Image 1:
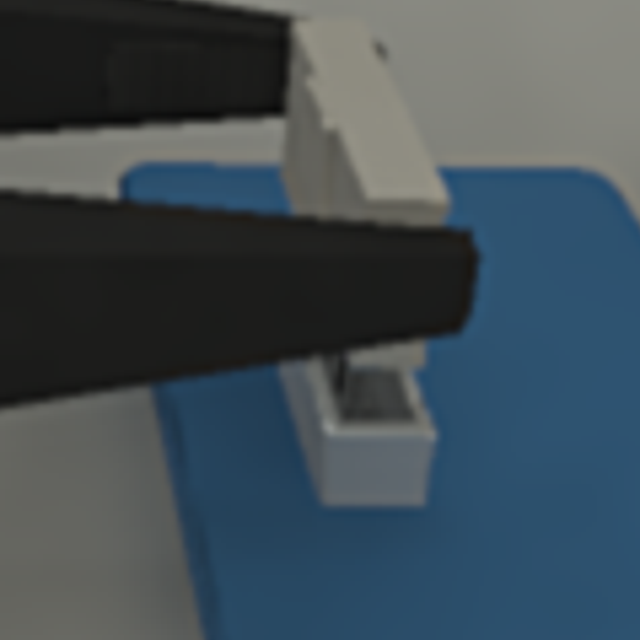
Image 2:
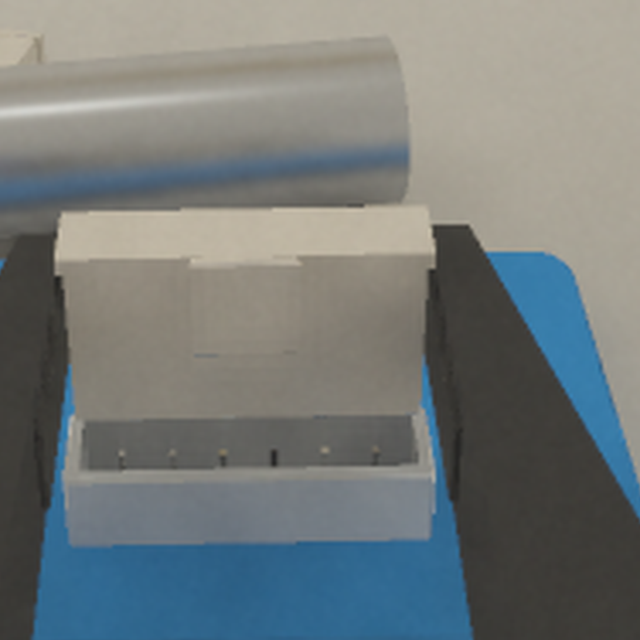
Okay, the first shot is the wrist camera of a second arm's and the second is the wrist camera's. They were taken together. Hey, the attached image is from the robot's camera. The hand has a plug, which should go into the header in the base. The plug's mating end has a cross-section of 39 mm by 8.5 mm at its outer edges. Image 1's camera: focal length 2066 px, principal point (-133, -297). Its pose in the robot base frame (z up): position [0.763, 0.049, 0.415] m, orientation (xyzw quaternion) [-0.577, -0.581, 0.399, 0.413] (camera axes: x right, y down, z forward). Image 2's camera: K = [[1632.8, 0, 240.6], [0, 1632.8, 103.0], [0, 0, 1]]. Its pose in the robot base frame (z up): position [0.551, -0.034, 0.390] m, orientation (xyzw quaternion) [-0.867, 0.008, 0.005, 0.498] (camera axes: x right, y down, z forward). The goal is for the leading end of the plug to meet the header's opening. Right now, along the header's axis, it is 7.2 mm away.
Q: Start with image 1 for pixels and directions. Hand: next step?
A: It's lined up and straight, so push it straight in.
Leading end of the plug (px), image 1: (346, 266)
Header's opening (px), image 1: (340, 315)
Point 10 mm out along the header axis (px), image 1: (348, 246)
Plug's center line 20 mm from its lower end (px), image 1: (363, 122)
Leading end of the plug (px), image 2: (247, 394)
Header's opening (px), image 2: (248, 441)
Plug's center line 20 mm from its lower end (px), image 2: (244, 252)
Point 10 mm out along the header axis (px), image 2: (247, 375)
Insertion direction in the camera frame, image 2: [0.02, 0.86, 0.50]
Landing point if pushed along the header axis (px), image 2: (248, 441)
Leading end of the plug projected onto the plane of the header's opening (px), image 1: (340, 315)
